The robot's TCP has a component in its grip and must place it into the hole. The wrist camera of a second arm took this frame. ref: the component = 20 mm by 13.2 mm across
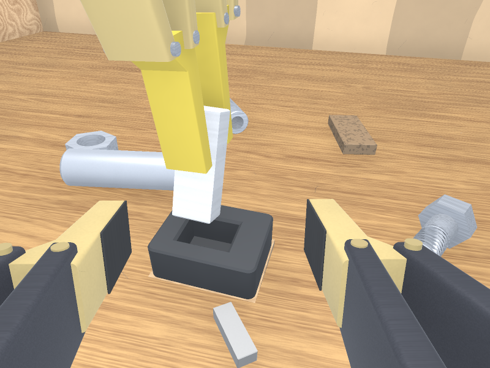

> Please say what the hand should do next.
Swing the component's tail end 9° to the left and 19° nearer to the camera, pivoting on its leading end. Twist it 2° anticlockwise, as seen from its tail end. Move the component 5.5 mm to the right and 2.7 mm nearer to the camera. Then guide it straight in.

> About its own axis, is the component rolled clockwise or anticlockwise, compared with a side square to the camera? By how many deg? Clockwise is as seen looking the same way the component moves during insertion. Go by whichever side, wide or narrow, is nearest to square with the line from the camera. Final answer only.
Clockwise, 23°

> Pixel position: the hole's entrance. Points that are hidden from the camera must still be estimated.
(208, 230)

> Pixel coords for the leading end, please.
(196, 216)

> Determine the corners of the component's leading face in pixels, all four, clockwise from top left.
(174, 215), (184, 208), (217, 216), (209, 223)

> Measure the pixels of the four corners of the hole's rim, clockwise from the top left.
(191, 213), (239, 223), (227, 249), (176, 238)

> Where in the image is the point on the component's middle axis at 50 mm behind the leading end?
(204, 114)

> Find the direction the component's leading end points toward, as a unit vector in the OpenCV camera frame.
[-0.11, 0.95, 0.28]

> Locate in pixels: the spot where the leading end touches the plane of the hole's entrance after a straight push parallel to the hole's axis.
(197, 228)

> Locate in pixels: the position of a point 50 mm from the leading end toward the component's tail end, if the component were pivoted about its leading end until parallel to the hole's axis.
(187, 125)

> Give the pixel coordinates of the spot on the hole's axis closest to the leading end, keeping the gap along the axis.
(207, 218)
